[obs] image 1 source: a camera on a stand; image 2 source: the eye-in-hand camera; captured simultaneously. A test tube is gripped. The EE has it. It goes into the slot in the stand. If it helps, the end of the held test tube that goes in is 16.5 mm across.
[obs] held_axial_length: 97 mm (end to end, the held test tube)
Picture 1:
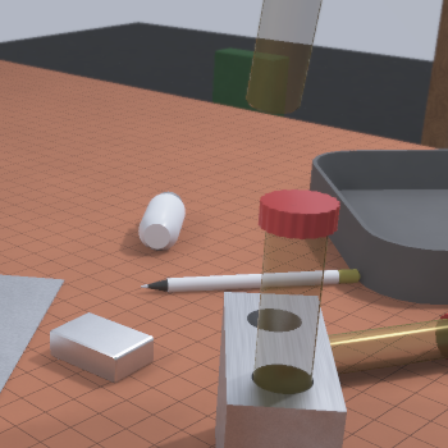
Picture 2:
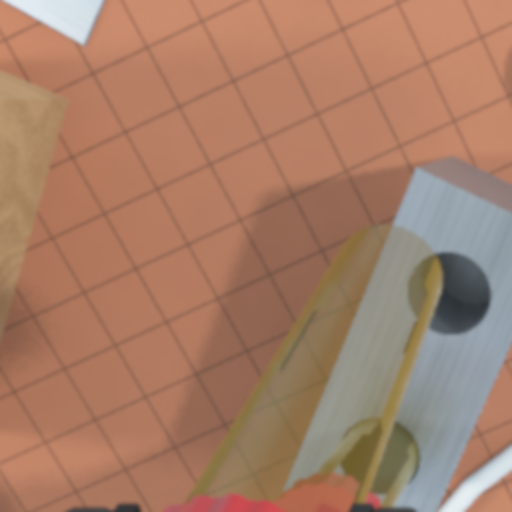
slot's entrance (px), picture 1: [274, 320]
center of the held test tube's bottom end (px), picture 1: [272, 104]
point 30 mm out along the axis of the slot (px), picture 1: [282, 233]
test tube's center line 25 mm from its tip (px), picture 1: [288, 23]
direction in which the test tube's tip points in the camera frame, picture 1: [-0.05, 0.81, 0.58]
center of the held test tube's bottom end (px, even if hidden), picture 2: [390, 273]
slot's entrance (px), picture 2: [449, 293]
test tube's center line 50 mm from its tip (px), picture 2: [325, 409]
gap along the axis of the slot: 67.8 mm
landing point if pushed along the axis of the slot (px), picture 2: [448, 230]
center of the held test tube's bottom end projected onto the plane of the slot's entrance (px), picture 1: [256, 303]
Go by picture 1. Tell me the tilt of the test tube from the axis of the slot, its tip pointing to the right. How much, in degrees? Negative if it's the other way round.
-6
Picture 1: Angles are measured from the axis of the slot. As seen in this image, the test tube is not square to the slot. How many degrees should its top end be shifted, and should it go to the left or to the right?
6 degrees, to the left
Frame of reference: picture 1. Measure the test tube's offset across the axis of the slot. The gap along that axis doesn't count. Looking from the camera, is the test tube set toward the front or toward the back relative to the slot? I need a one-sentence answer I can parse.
It is set toward the back.
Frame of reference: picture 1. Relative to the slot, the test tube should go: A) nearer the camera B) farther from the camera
A
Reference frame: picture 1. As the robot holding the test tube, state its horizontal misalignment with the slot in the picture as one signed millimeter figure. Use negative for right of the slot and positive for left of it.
+6.2 mm
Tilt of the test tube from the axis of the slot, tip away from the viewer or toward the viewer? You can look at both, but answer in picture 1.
away
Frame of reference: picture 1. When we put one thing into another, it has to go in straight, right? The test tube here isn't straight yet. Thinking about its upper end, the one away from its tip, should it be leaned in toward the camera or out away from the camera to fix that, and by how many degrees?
Out away from the camera, 10 degrees.
